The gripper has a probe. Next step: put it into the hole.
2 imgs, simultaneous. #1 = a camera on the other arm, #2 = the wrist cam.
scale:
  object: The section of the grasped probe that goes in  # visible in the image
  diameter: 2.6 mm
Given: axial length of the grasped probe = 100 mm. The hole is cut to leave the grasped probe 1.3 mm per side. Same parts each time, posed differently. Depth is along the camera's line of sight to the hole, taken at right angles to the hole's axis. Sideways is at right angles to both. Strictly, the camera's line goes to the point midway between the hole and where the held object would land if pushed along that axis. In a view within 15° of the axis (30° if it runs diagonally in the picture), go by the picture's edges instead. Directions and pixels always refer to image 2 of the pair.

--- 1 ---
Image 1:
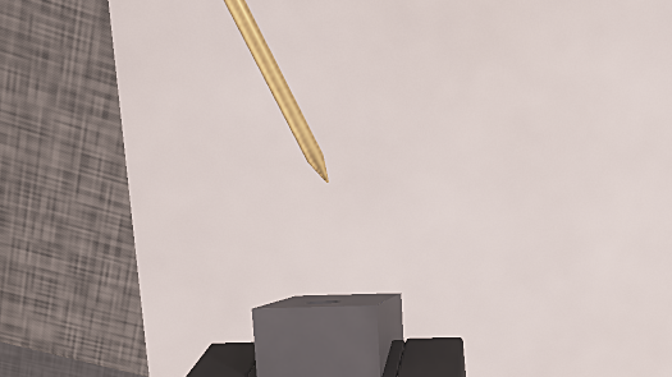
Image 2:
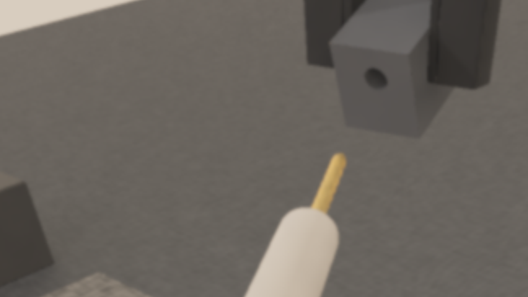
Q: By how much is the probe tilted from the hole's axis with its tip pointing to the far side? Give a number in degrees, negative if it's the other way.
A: +26.0

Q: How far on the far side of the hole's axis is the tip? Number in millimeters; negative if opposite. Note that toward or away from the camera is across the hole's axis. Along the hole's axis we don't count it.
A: +4.8

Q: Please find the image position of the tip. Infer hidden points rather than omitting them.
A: (342, 154)

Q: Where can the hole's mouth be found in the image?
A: (375, 79)

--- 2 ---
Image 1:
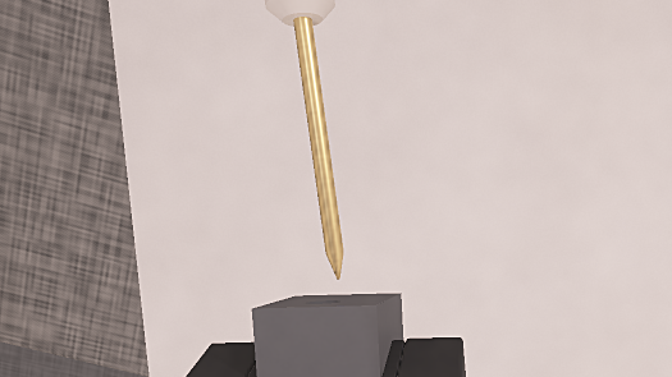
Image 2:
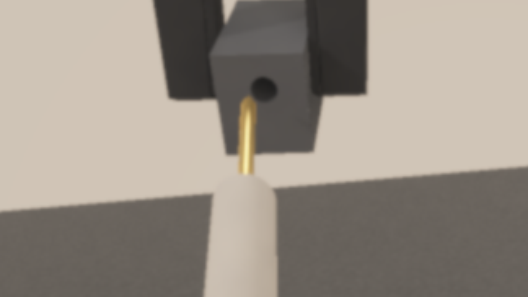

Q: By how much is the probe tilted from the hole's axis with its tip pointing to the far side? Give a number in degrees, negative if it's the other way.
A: -1.6

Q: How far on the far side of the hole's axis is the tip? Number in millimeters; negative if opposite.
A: +1.1

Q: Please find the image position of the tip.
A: (249, 96)

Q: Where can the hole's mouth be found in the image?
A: (264, 90)

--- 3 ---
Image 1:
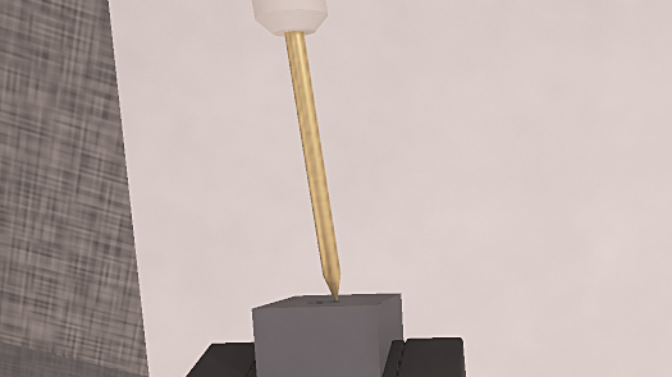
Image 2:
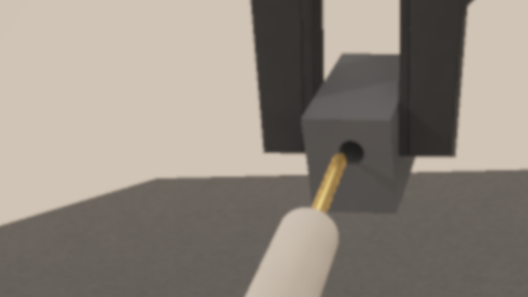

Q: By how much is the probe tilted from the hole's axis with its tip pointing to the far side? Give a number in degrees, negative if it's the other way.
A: +5.8

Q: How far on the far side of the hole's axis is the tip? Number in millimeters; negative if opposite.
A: +1.1

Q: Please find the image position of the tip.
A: (342, 154)

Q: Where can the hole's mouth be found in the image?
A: (351, 152)

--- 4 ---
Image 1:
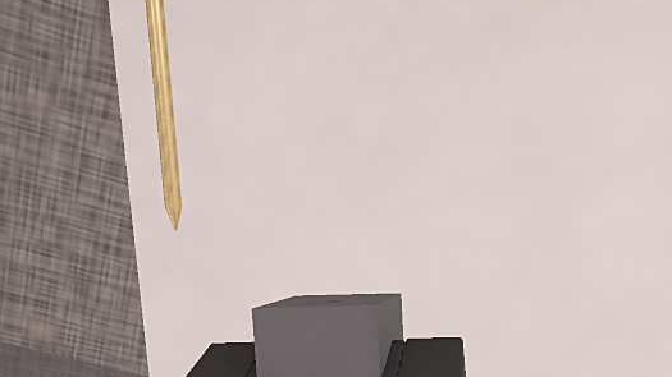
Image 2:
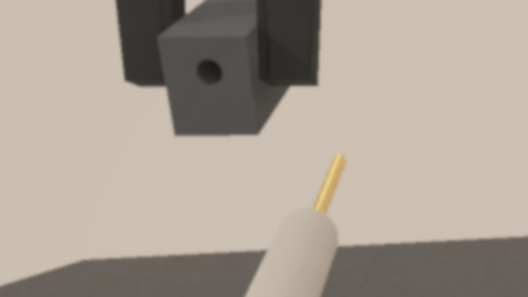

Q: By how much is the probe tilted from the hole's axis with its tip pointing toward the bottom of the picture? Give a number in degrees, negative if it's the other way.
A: 0.0

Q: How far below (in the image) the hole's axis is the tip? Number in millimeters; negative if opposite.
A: +13.0

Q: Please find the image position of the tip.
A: (342, 154)

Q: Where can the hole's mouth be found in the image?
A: (209, 72)
